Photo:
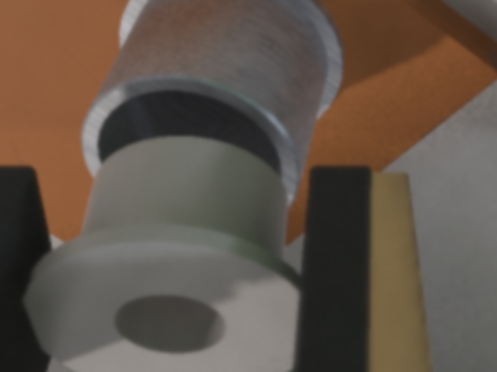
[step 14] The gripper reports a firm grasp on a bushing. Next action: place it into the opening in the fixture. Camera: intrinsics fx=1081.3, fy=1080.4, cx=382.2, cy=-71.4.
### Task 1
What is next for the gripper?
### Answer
Tilt the bushing's rear end 9° to the left and 5° toward the viewer, pivoting on its leading end. Shift the bushing 2 mm to the left and 3 mm away from the viewer. Then guide it straight in.
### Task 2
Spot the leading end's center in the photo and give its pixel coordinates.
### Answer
(191, 198)
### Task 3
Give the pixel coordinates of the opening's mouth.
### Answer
(189, 163)
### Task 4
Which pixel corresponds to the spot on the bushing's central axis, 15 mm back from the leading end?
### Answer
(172, 313)
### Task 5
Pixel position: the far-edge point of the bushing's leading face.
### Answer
(169, 250)
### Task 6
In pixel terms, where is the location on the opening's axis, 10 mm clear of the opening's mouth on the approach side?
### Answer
(166, 222)
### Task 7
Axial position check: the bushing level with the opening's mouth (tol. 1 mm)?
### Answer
no
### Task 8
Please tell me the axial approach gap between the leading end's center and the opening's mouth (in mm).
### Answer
8 mm
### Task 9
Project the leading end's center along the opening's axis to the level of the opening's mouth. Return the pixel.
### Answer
(209, 149)
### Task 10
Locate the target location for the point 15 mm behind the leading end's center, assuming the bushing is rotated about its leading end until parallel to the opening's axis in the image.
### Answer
(153, 301)
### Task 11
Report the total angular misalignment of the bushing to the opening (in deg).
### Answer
11°
